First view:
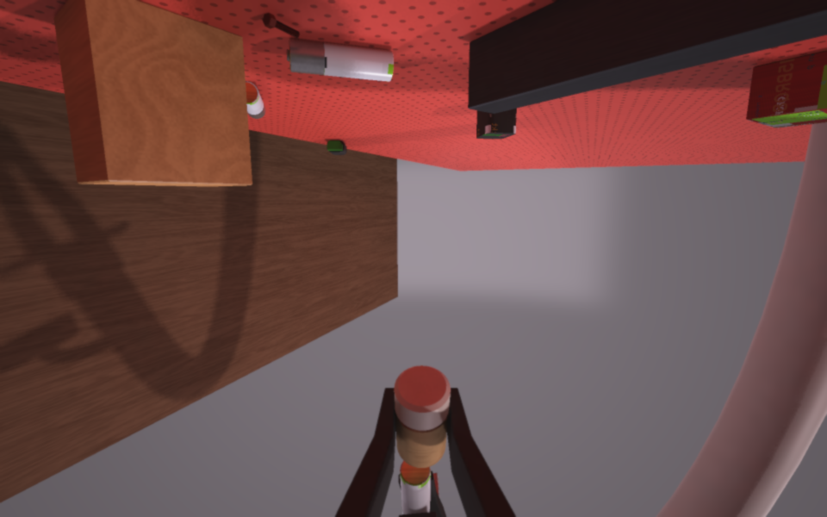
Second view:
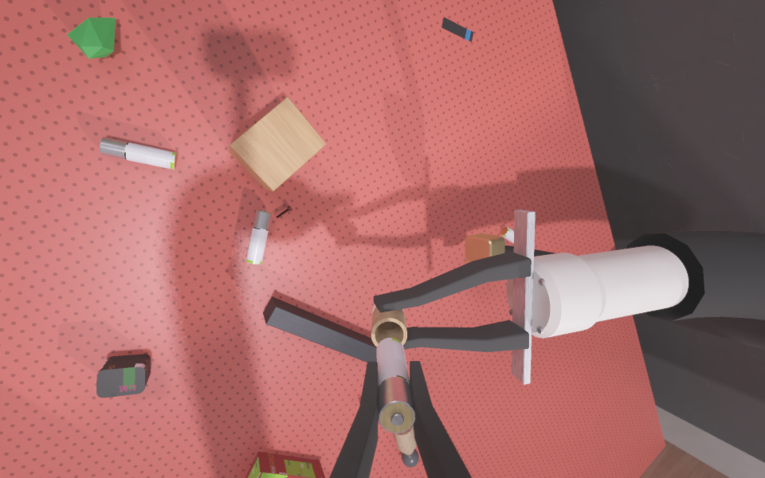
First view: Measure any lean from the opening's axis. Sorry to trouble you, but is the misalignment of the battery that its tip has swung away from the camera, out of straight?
Yes

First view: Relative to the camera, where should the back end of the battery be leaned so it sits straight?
Away from the camera

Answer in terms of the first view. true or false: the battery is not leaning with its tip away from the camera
false

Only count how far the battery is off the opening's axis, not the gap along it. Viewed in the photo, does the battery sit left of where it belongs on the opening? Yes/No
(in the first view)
Yes

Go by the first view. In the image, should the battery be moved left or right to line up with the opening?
Right
